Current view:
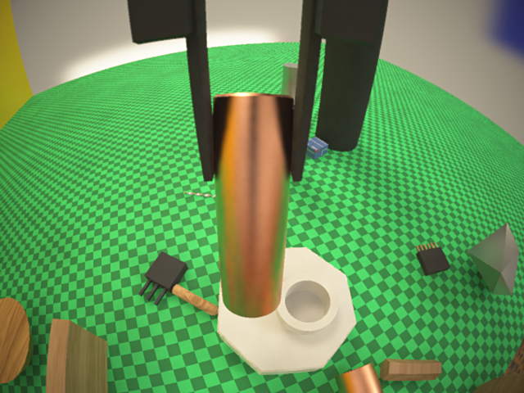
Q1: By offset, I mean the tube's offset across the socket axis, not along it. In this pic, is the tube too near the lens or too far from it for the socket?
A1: Too near

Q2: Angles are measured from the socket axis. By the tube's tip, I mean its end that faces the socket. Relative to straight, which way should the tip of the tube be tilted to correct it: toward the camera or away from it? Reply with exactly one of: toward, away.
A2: away

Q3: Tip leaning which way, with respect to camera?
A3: Toward the camera.

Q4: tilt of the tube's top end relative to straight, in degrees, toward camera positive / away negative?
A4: -23.3°

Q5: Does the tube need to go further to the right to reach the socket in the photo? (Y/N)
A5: Y

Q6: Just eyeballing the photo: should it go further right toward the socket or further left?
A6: It should go further right.

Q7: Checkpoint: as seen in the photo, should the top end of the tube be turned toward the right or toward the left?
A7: right

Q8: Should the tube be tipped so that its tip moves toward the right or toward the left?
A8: Its tip should move toward the left.
